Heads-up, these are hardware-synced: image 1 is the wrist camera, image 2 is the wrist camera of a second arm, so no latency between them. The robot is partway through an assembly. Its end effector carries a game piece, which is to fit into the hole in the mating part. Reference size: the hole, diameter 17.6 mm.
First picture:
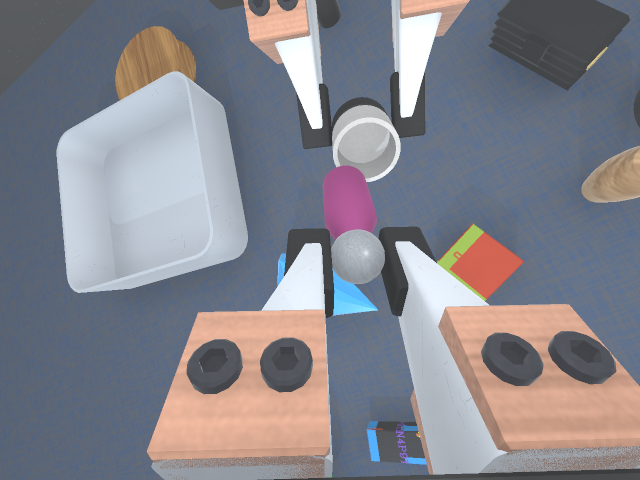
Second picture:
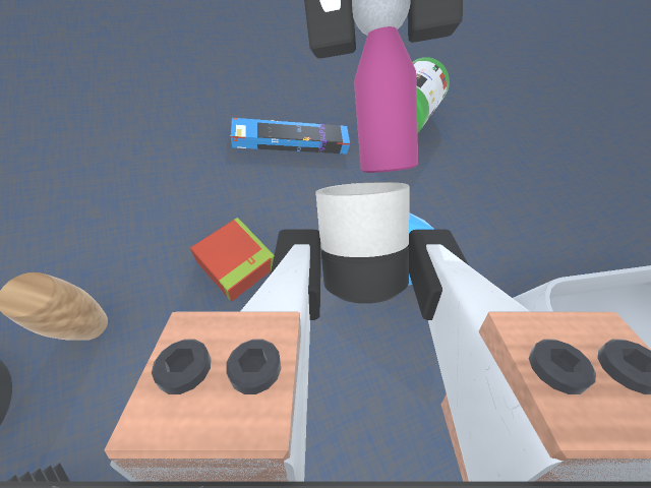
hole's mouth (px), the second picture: (361, 188)
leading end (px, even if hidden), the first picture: (344, 185)
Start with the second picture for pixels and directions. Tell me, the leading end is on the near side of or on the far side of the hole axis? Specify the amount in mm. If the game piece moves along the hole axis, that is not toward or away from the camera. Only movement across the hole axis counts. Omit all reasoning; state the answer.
10 mm to the far side
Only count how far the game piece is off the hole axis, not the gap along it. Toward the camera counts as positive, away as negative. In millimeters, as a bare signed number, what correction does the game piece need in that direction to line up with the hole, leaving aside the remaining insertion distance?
10
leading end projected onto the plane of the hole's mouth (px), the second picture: (389, 181)
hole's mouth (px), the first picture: (366, 152)
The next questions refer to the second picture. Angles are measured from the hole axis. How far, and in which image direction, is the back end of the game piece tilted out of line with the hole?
2° to the left
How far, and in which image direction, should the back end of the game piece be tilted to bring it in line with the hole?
2° to the right
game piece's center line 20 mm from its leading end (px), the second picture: (384, 77)
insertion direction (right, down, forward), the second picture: [0.08, 0.95, 0.30]
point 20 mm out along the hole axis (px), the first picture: (375, 184)
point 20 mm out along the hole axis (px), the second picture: (357, 88)
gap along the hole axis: 3 mm
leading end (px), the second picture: (389, 168)
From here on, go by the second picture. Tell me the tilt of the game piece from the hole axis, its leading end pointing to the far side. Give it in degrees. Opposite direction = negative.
+1
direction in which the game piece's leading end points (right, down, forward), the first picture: [-0.02, -0.61, 0.79]
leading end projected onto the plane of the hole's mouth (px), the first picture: (343, 180)
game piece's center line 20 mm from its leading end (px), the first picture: (350, 221)
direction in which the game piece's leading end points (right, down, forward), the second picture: [0.12, 0.95, 0.30]
